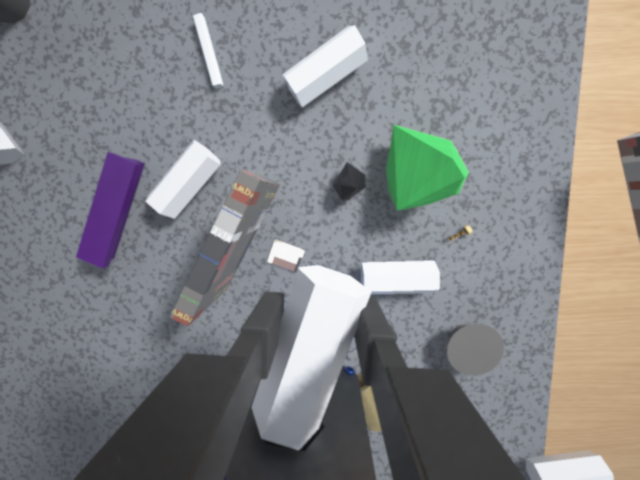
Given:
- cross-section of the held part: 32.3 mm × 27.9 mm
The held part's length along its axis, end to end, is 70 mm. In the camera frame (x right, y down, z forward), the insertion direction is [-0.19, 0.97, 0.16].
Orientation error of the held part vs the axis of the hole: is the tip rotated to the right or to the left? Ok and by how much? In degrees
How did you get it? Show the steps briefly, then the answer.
Tip at (285, 417)
50 mm back along its center line: (320, 321)
If it were straight, that would be at (304, 316)
The difference has a component of 16.1 px to the right
At about 2.32 px/mm, that's 16.1 / 2.32 = 6.9 mm
Its back end leans asin(6.9 / 50) = 8° that way, so its tip points to the left
Final answer: 8 deg left
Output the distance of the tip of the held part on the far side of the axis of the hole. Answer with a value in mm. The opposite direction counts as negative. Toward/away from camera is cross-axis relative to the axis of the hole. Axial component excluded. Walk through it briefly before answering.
Tip at (285, 417), hole at (289, 420)
Gap along the axis ≈ 4.0 mm
Pushed straight in, it lands at (283, 425)
Its miss has a component of 6.1 px nearer to the camera
Scale that way ≈ 1.72 px/mm
Offset = 6.1 / 1.72 = 3.5 mm
Final answer: -3.5
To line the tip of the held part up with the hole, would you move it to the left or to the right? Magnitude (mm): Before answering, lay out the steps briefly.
Tip at (285, 417), hole at (289, 420)
Gap along the axis ≈ 4.0 mm
Pushed straight in, it lands at (283, 425)
Its miss has a component of 5.1 px to the left
Scale that way ≈ 2.14 px/mm
Offset = 5.1 / 2.14 = 2.4 mm
Final answer: 2.4 mm right
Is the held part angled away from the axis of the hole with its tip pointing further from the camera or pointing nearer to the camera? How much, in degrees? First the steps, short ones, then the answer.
Tip at (285, 417)
50 mm back along its center line: (320, 321)
If it were straight, that would be at (304, 316)
The difference has a component of 0.1 px nearer to the camera
At about 1.0 px/mm, that's 0.1 / 1.0 = 0.1 mm
Its back end leans asin(0.1 / 50) = 0° that way
Final answer: 0 deg
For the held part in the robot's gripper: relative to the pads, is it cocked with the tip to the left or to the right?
Left
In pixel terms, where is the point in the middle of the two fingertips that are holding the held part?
(319, 314)
